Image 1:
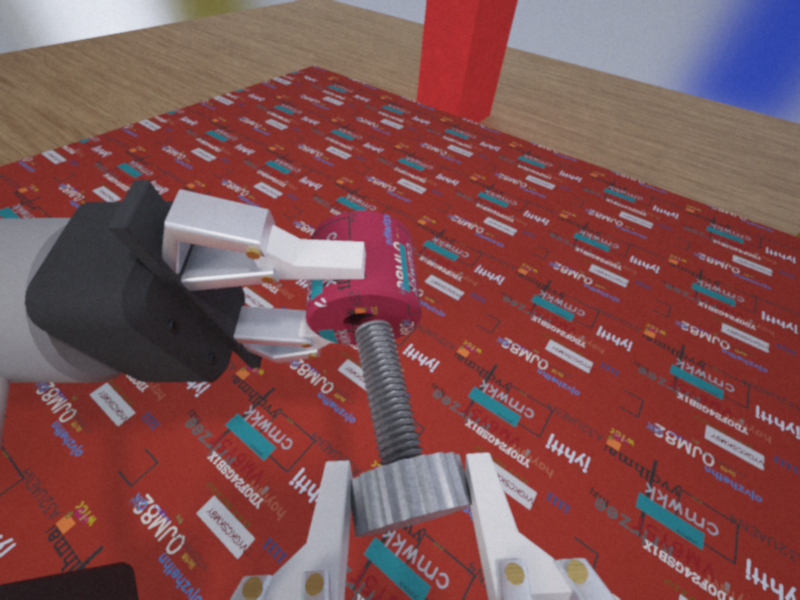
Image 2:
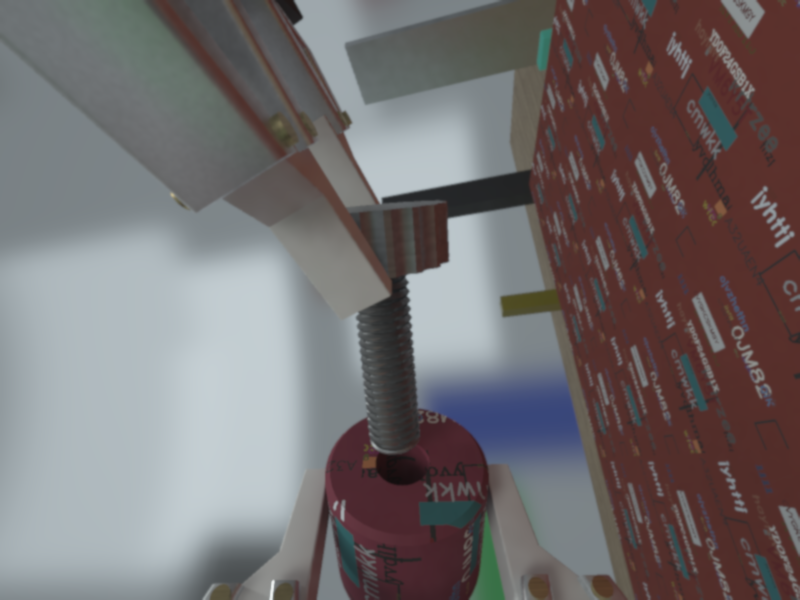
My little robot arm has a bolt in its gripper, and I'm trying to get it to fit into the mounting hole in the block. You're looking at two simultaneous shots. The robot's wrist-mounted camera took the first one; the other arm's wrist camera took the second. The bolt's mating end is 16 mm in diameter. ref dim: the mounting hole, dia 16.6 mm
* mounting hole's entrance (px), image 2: (402, 461)
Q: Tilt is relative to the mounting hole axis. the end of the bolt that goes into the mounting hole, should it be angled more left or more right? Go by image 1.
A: right
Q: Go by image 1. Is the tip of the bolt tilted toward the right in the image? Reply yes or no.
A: no
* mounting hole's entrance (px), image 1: (362, 322)
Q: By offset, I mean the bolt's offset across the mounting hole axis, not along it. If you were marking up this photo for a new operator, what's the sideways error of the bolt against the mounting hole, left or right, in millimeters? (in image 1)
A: Right, 4 mm
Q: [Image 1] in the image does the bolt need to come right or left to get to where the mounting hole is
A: left
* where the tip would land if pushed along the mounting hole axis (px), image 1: (372, 319)
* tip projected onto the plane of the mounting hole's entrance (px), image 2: (395, 450)
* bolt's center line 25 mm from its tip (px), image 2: (388, 366)
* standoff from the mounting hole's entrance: 5 mm
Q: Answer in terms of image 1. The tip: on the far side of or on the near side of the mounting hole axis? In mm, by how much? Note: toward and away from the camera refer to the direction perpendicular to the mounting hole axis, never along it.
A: 2 mm to the near side
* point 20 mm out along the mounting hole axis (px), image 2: (400, 411)
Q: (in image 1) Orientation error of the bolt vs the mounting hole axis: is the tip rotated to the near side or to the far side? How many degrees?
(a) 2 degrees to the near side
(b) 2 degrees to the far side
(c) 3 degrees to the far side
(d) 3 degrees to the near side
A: c
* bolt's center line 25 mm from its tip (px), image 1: (385, 385)
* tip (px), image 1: (373, 329)
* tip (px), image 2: (395, 438)
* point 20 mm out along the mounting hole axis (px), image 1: (364, 366)
